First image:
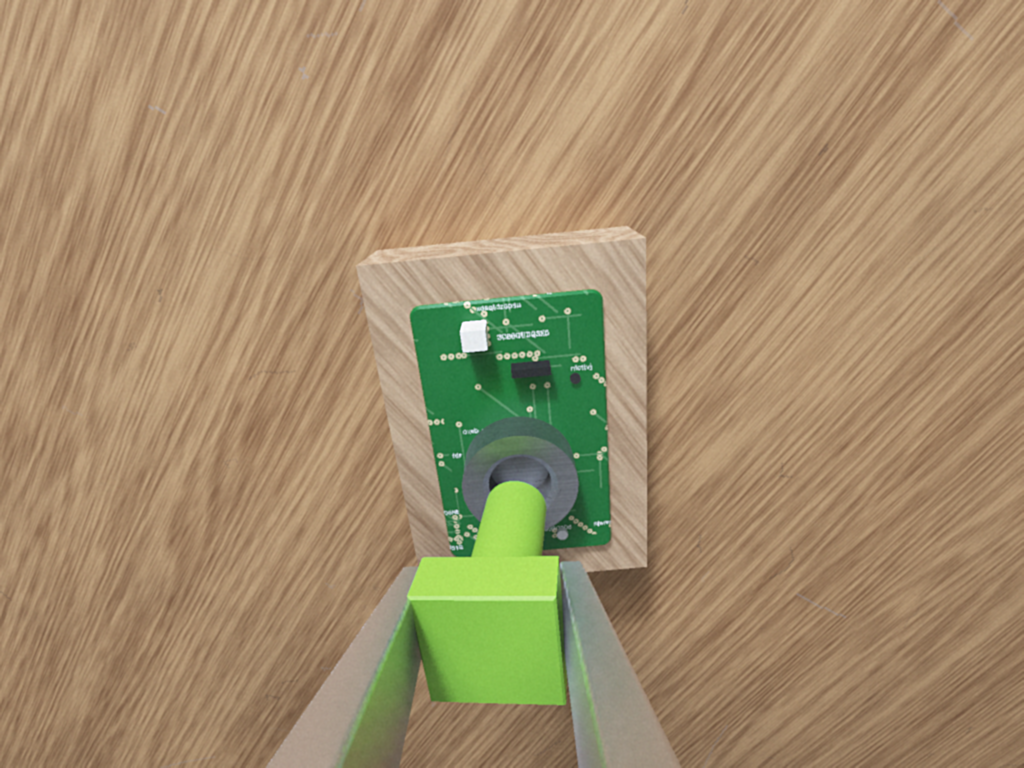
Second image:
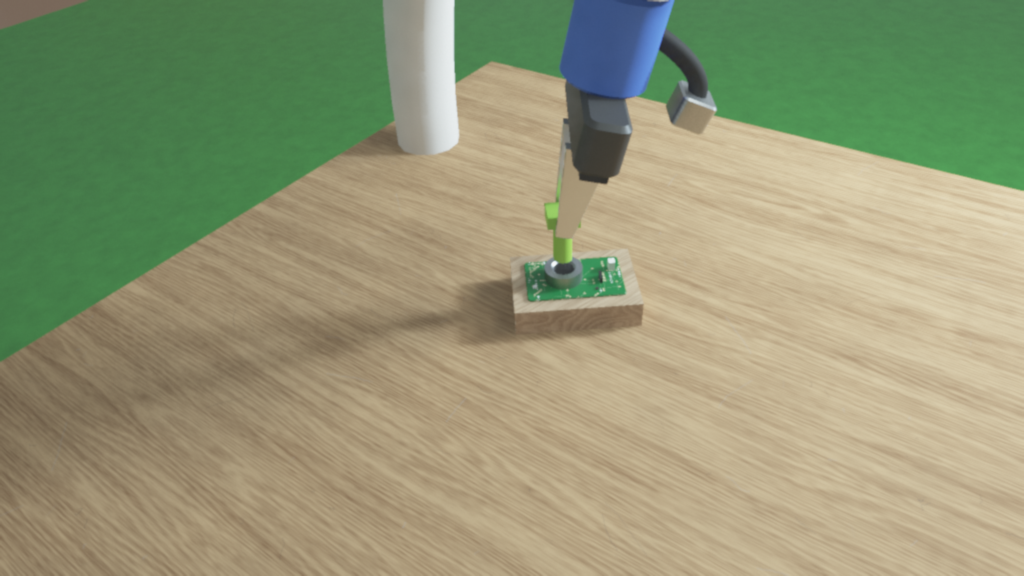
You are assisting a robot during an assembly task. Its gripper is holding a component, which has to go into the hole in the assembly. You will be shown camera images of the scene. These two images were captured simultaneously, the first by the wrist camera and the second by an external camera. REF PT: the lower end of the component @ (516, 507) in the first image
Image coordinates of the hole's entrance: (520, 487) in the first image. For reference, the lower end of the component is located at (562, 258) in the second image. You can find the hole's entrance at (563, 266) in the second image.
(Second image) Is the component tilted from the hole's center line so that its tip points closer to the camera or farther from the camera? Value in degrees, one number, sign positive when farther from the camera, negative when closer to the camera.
-6.9
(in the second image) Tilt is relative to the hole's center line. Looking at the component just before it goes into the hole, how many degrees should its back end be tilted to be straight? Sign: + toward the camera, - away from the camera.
+6.9°
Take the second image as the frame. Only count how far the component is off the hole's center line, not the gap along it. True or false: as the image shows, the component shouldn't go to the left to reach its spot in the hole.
True
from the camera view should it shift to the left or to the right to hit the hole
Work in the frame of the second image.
to the right
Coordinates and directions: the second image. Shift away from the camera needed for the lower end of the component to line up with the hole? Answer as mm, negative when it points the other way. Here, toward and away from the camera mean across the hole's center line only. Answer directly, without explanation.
-1.2
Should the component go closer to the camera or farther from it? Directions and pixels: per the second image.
Closer
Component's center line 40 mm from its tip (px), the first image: (494, 622)
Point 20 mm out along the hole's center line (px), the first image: (521, 531)
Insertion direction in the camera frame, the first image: [-0.02, -0.39, 0.92]
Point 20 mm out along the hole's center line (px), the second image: (563, 248)
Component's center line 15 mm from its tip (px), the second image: (562, 243)
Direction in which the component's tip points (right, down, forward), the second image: [0.04, 0.83, 0.56]
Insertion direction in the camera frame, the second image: [0.05, 0.76, 0.65]
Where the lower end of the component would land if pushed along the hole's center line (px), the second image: (562, 266)
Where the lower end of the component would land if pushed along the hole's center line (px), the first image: (516, 489)
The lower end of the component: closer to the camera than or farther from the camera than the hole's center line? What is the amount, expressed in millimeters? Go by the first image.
Farther, 0.6 mm
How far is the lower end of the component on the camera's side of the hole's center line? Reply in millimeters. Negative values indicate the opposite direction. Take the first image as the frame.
-0.6
